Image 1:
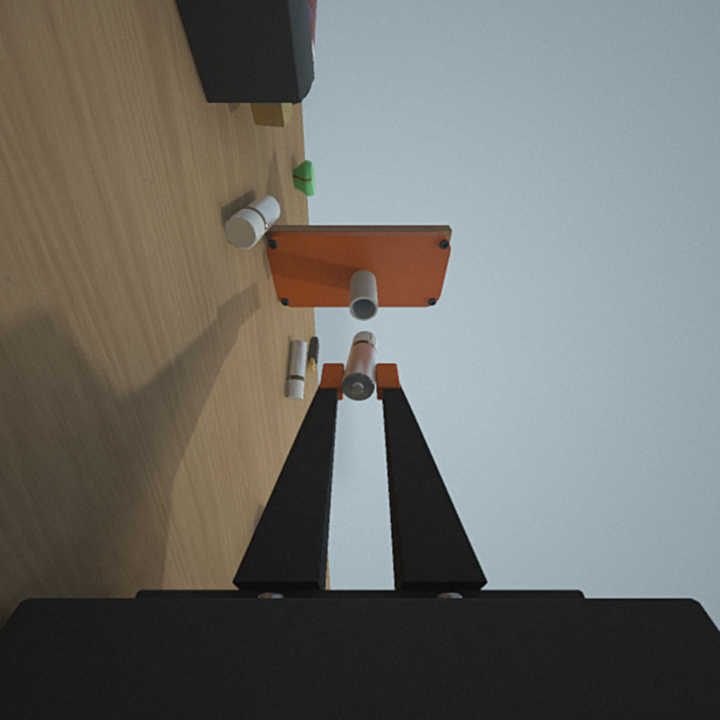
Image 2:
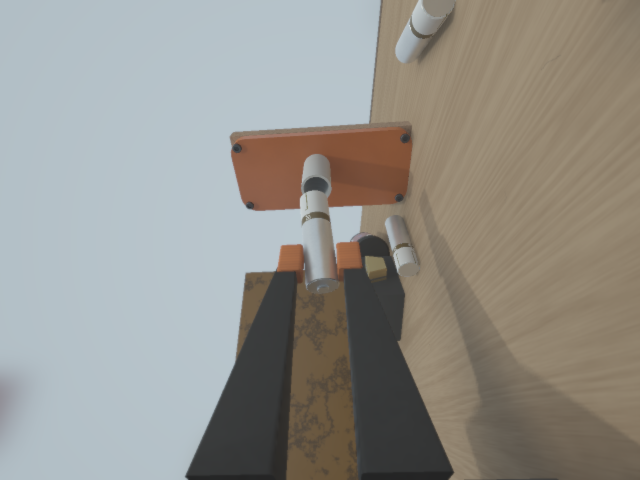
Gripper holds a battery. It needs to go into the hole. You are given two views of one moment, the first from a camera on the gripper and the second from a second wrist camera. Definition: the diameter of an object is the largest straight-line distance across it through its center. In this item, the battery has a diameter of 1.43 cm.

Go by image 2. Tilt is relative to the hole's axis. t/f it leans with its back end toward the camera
false

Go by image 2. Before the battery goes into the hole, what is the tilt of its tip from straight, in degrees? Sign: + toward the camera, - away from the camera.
+18°
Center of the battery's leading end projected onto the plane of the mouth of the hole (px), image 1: x=364, y=316
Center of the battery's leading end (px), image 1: x=364, y=342
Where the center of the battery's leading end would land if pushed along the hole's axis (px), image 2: x=314, y=179

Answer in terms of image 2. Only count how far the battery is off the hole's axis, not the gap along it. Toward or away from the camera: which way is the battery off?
Toward the camera

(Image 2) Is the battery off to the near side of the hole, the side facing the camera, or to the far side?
near
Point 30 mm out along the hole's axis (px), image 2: x=315, y=215
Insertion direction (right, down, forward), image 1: [0.00, -0.70, 0.71]
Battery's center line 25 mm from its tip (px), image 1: x=361, y=361
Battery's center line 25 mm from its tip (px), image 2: x=317, y=238
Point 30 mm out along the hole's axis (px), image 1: x=364, y=340
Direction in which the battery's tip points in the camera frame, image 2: [-0.09, -0.81, 0.58]
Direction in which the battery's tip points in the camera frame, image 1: [0.08, -0.44, 0.90]
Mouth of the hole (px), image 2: x=316, y=188
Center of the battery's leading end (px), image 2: x=313, y=199
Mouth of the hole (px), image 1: x=363, y=309

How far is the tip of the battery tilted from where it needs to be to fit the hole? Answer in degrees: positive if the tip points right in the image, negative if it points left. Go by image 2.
-6°

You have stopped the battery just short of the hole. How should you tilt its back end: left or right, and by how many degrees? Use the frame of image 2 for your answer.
Left, 6°
